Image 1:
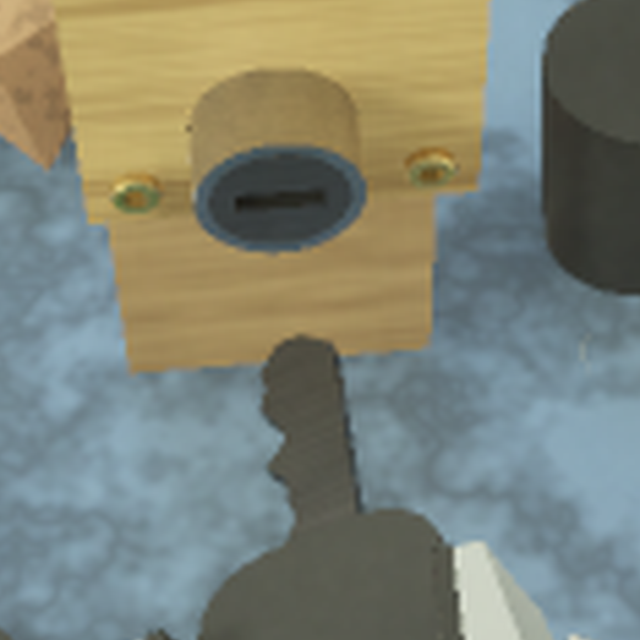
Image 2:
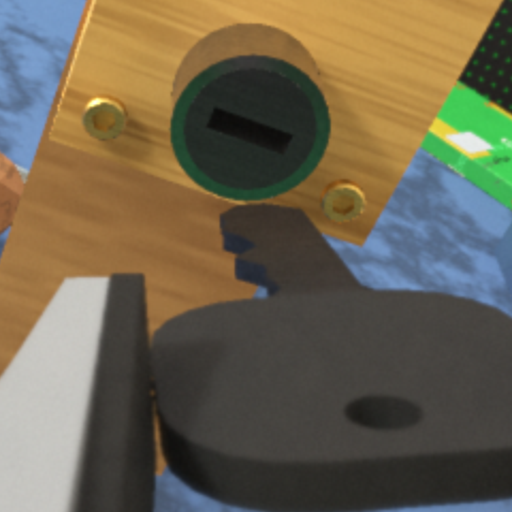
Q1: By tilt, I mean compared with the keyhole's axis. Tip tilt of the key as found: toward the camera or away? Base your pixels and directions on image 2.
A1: As found, the tip is tilted 14° away from the camera.

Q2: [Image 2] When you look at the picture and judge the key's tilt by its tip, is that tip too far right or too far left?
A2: The tip is too far left.

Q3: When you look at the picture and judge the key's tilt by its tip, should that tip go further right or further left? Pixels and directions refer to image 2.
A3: The tip should go further right.

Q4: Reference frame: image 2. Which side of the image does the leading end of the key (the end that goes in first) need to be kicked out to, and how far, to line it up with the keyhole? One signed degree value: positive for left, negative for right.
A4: -7°

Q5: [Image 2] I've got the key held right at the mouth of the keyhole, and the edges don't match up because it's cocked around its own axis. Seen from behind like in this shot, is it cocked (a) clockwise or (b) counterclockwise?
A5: b

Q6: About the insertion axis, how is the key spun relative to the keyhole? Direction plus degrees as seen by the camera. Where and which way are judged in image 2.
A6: CCW 23°

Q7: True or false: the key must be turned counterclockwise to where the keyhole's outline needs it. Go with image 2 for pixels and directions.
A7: False
